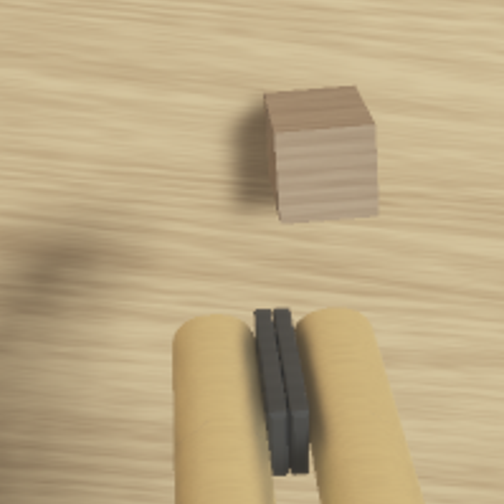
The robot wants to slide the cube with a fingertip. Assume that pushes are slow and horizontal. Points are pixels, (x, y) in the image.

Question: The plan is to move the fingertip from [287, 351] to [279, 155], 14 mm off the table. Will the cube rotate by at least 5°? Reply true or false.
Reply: true
